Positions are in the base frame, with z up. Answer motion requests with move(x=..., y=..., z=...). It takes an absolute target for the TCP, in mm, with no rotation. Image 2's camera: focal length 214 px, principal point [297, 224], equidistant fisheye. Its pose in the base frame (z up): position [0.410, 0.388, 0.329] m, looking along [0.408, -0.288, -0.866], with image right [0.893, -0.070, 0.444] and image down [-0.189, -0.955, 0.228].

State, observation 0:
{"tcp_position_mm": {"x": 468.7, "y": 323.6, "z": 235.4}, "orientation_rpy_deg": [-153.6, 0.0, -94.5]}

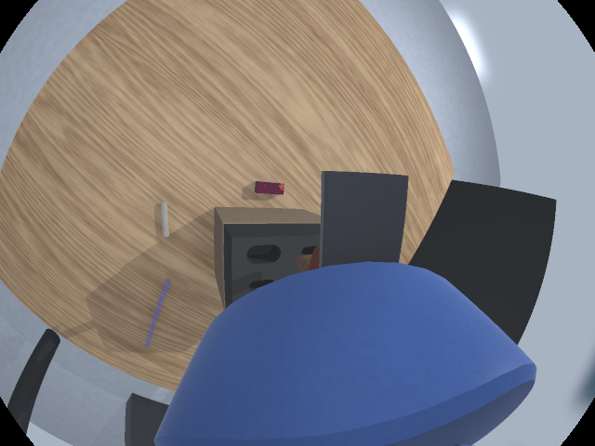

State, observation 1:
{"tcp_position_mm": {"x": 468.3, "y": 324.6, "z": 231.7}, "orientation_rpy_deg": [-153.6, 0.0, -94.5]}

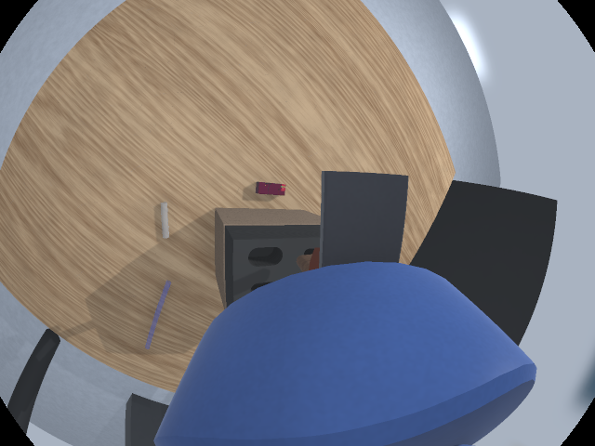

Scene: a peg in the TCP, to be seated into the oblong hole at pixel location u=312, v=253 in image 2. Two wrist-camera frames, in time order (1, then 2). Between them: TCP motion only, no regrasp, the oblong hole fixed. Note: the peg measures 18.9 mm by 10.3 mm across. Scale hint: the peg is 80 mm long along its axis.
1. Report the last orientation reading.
[-153.6, 0.0, -94.5]

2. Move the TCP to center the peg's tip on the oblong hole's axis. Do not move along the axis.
move(x=484.7, y=319.7, z=231.7)

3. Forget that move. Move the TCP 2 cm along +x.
move(x=488.3, y=324.6, z=231.7)

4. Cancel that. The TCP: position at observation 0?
{"x": 468.7, "y": 323.6, "z": 235.4}
